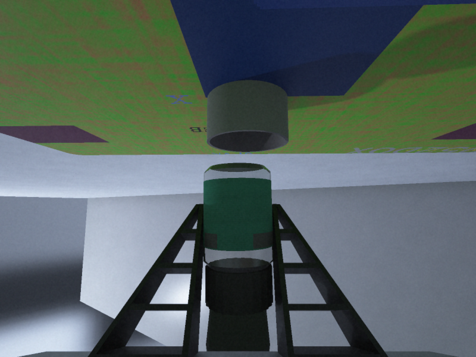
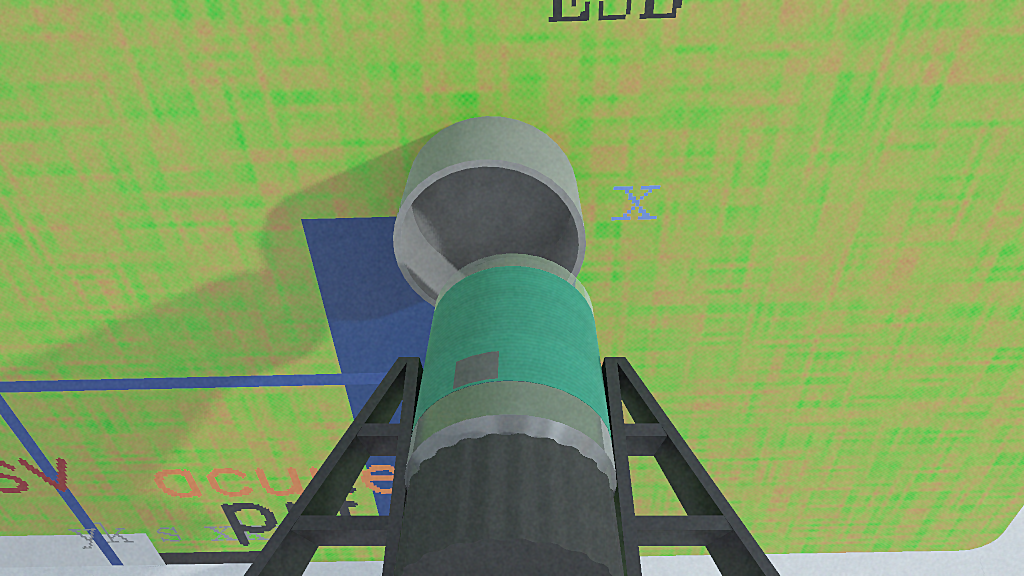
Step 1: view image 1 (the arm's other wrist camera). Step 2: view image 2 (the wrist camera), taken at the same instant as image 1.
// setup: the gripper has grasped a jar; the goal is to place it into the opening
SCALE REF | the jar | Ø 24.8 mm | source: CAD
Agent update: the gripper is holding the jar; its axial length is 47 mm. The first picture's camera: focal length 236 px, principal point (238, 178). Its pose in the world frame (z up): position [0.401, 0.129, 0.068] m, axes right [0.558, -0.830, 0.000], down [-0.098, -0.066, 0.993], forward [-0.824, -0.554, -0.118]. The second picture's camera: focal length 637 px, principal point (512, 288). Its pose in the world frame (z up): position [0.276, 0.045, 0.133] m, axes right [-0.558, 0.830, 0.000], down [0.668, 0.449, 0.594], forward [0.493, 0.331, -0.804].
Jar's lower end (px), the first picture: (237, 167)
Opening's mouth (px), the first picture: (247, 143)
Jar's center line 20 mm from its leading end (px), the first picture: (237, 222)
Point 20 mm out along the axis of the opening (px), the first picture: (247, 193)
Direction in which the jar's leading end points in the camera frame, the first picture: [-0.01, -0.99, 0.12]
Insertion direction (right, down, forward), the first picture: [0.00, -0.99, 0.12]
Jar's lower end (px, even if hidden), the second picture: (513, 311)
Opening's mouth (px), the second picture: (489, 248)
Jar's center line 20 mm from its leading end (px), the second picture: (512, 405)
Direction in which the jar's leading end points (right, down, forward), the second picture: [0.01, -0.59, 0.80]
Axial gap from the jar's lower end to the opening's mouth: 11 mm
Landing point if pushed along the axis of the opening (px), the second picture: (513, 272)
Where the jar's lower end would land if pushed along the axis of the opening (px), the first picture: (237, 139)
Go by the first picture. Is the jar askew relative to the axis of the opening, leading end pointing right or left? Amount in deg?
1 deg left
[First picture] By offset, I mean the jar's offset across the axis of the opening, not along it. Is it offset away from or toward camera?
Toward
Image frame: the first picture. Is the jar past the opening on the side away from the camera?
No
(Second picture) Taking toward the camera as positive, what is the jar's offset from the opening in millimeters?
-5 mm
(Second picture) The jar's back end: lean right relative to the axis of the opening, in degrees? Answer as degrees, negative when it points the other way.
-1
